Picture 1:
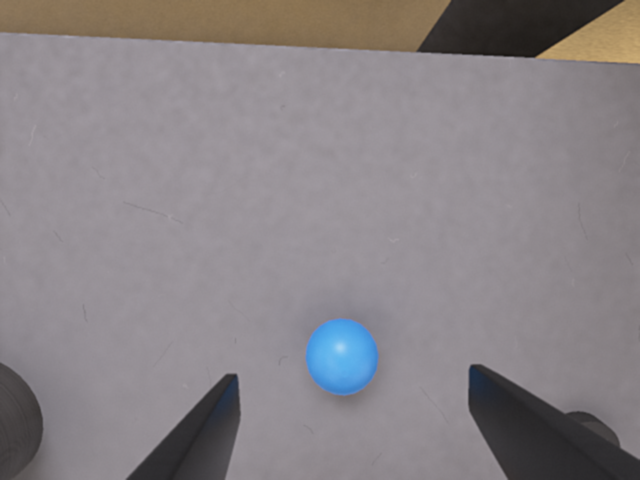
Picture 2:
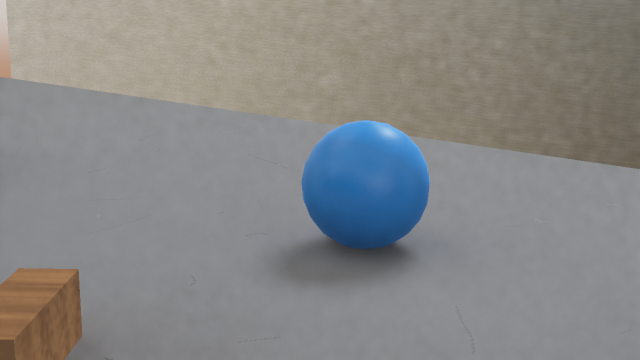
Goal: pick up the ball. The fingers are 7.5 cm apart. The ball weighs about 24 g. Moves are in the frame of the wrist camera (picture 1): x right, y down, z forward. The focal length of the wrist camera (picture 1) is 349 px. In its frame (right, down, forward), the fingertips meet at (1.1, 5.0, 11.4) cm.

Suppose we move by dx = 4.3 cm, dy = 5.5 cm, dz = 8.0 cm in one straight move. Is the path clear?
Yes.
